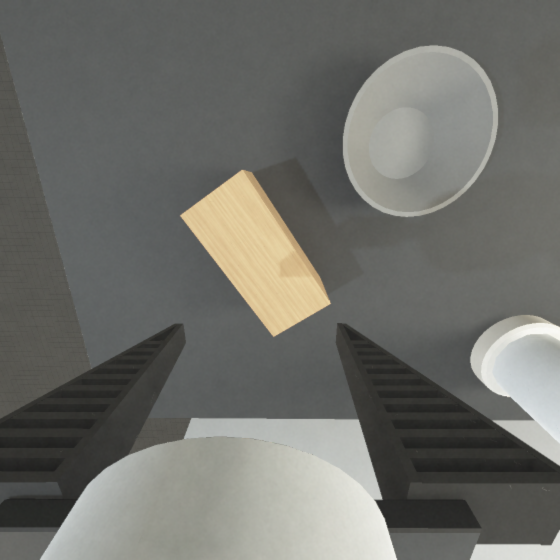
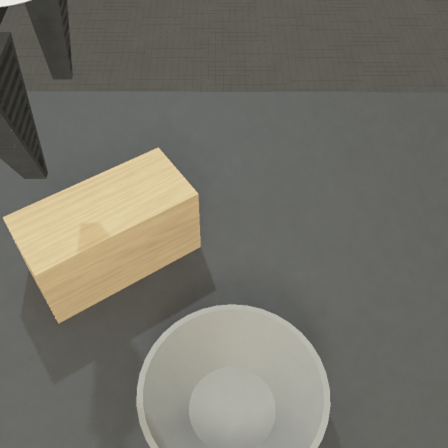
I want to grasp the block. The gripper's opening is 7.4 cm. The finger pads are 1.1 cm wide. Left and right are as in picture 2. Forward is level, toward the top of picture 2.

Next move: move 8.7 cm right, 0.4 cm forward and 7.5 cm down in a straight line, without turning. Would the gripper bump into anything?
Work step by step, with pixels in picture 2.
Path of the gripper's tip: (50, 122) to (213, 206)
Height above the table: 13.7 cm to 6.2 cm
Nothing is in the way.
Answer: No
